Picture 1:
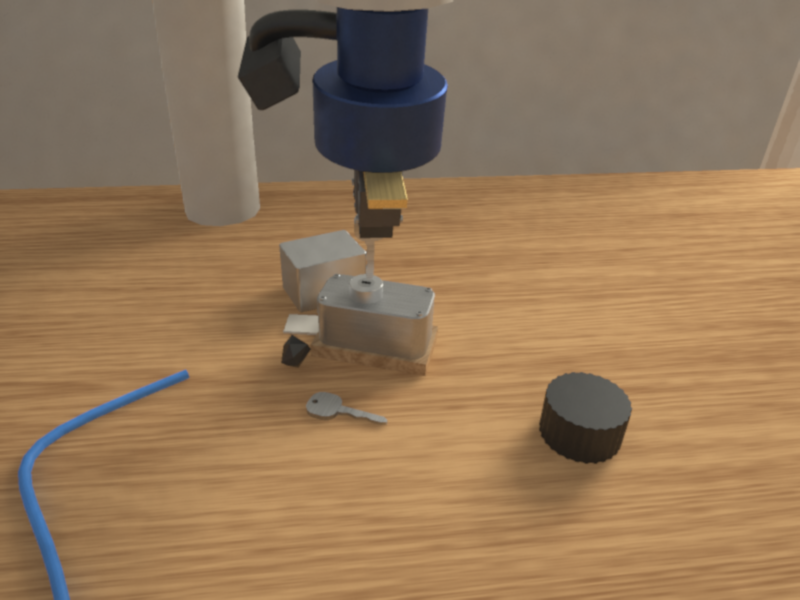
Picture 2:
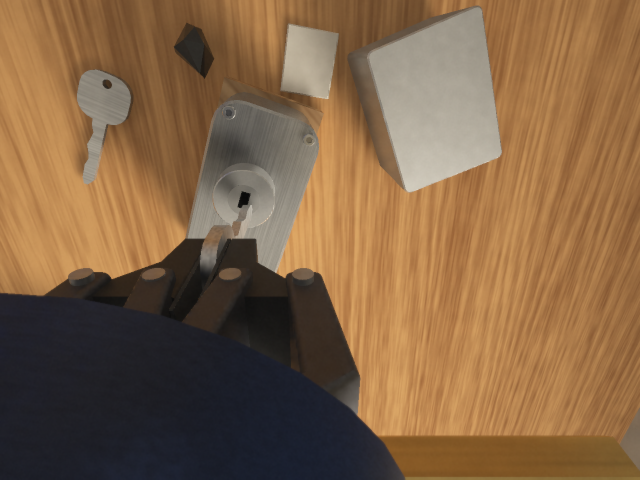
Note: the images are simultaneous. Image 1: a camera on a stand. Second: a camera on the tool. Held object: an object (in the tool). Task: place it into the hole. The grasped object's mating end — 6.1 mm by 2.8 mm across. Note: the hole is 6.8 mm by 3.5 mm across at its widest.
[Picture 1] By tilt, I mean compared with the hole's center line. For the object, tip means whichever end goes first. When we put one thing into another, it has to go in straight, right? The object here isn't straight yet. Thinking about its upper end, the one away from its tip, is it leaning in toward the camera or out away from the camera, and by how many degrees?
In toward the camera, 6.0 degrees.
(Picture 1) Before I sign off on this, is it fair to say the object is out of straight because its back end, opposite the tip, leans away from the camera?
No
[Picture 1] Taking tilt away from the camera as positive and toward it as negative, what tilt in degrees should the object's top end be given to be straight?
+6.0°
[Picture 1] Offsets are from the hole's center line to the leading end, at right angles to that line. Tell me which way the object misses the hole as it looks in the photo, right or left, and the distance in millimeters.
Right, 2 millimeters
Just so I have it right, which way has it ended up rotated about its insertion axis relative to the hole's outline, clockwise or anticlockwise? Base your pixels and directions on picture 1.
Anticlockwise
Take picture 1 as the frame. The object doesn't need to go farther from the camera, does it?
No, it doesn't.
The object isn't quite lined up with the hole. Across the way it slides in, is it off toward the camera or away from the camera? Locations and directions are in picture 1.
away
